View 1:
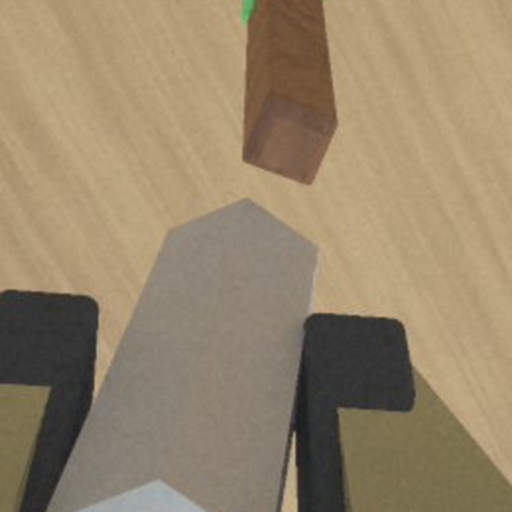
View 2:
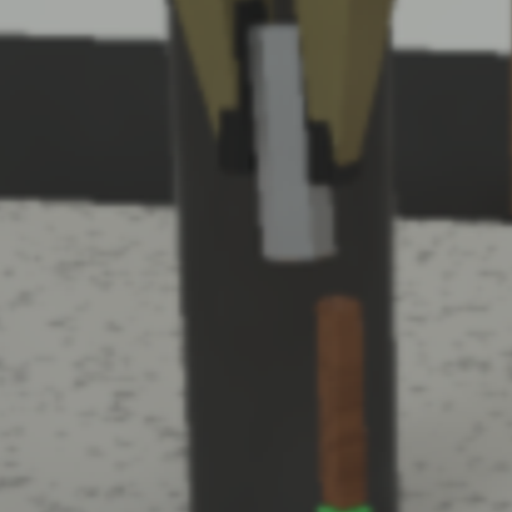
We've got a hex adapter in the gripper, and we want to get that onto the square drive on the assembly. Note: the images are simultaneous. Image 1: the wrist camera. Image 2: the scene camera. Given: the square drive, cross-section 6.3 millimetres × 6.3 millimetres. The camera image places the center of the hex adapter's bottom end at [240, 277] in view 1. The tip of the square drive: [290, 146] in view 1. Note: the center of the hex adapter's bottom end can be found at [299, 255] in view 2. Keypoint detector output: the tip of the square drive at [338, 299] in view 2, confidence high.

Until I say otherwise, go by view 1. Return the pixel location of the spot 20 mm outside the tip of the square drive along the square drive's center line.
[294, 251]
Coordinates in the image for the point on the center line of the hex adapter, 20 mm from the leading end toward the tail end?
[207, 393]
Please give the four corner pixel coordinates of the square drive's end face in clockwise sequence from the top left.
[272, 107], [331, 129], [307, 184], [249, 163]
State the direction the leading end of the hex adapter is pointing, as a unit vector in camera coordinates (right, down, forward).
[0.06, -0.22, 0.97]
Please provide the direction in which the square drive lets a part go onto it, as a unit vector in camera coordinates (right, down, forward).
[-0.03, -0.29, 0.96]
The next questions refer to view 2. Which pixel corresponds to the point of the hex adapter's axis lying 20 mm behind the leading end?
[292, 149]
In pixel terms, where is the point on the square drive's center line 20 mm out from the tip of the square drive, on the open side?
[336, 197]
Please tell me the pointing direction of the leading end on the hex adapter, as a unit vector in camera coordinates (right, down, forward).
[0.05, 0.99, 0.16]
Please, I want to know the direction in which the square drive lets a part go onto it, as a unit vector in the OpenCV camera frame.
[-0.01, 0.97, 0.26]
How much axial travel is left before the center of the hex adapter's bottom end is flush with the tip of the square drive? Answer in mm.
9.7 mm
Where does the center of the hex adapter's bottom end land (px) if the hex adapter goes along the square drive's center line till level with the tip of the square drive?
[301, 305]
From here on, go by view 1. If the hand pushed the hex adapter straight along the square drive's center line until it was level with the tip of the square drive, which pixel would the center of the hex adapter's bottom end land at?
[242, 225]
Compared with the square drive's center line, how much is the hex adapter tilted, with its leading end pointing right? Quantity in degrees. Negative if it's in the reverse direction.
5
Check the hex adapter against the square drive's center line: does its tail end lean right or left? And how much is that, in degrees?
5° left
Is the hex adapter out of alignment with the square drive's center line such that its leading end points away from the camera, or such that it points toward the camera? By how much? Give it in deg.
4° away
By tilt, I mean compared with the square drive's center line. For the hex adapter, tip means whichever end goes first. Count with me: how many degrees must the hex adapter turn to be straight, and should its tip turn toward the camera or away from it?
4 degrees, toward the camera.
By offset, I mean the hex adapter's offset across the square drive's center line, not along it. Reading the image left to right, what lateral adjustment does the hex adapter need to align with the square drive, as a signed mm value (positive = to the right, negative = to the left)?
+4.0 mm
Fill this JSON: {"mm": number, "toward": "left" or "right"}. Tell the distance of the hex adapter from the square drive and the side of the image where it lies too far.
{"mm": 4.0, "toward": "left"}
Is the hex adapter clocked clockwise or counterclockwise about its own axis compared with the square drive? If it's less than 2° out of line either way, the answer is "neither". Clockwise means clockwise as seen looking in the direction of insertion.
Counterclockwise
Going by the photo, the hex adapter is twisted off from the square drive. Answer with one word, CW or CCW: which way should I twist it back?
CW
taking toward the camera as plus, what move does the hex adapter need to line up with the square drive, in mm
+7.0 mm
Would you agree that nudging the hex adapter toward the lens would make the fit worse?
No
